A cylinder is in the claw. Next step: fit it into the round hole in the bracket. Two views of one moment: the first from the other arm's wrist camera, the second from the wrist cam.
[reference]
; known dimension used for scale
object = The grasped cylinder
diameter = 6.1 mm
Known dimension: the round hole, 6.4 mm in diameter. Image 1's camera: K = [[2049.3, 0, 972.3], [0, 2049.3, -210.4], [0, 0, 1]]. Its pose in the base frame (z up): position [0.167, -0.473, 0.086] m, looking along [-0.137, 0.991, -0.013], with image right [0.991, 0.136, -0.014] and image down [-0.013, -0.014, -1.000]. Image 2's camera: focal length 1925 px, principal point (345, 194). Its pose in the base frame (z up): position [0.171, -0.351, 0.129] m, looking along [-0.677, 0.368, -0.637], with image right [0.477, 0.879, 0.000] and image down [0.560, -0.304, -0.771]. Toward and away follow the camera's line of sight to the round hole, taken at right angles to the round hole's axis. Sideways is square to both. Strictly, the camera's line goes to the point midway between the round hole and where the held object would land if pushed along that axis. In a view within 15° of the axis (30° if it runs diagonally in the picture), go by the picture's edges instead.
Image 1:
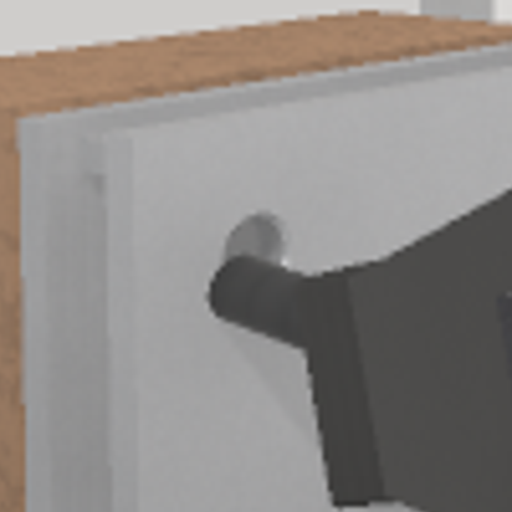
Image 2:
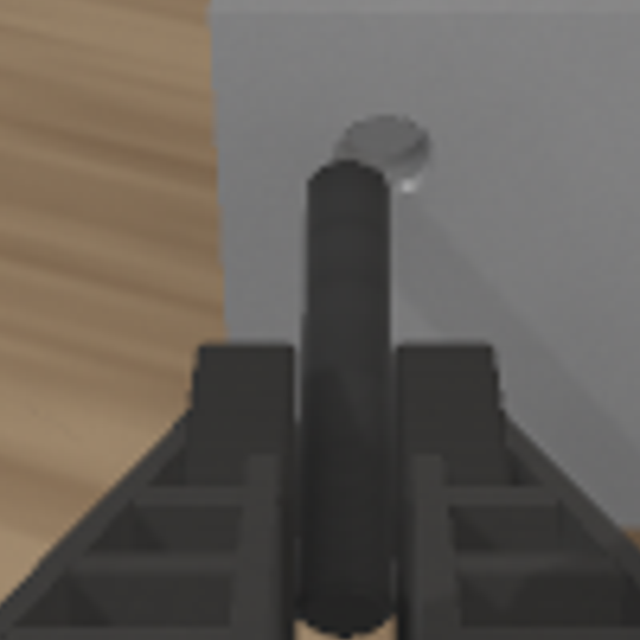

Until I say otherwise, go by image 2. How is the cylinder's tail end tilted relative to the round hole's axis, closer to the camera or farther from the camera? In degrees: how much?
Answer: farther, 4 degrees
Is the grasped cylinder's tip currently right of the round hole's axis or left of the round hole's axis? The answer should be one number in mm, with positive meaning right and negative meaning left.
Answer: -2.7
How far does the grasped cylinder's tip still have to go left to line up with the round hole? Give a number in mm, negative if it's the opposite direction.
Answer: -2.7
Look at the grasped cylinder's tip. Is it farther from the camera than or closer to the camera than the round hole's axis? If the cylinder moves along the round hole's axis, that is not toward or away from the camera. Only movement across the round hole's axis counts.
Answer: farther
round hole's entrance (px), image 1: (257, 254)
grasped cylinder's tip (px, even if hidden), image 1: (234, 286)
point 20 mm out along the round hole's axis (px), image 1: (396, 284)
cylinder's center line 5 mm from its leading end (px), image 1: (266, 298)
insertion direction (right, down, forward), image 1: [-0.81, 0.00, 0.59]
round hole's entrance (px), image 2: (385, 157)
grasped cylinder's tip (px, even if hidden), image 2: (348, 185)
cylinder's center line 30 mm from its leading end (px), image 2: (345, 517)
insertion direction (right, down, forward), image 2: [0.00, -0.64, 0.77]
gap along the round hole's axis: 0.3 mm
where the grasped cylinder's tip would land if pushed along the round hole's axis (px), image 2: (347, 182)
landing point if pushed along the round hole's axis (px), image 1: (232, 285)
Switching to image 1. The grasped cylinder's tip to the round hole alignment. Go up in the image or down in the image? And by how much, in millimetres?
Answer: up, 3.2 mm
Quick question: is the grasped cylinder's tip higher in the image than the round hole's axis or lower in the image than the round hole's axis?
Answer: lower
